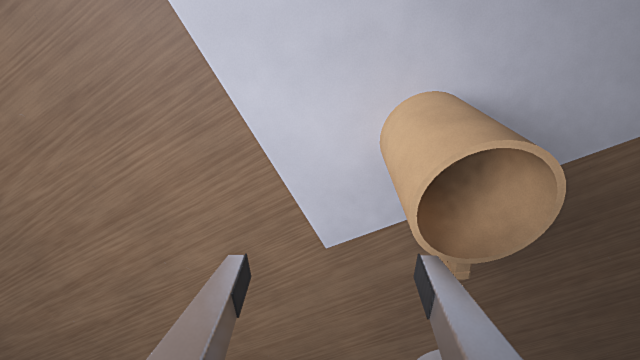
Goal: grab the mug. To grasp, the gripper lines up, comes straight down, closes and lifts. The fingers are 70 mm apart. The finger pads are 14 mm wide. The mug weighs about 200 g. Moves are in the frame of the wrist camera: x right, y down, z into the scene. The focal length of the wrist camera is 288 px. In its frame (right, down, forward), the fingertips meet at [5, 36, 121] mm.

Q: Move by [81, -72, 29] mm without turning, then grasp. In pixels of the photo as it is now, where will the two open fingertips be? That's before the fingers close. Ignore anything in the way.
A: [416, 112] and [552, 109]

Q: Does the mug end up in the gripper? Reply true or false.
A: false

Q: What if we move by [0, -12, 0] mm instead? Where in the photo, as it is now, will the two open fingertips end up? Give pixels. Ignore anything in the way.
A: [249, 237] and [415, 237]

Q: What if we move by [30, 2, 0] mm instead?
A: [320, 268] and [487, 269]

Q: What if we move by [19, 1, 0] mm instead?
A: [293, 267] and [460, 267]

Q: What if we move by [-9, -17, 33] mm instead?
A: [247, 214] and [377, 214]
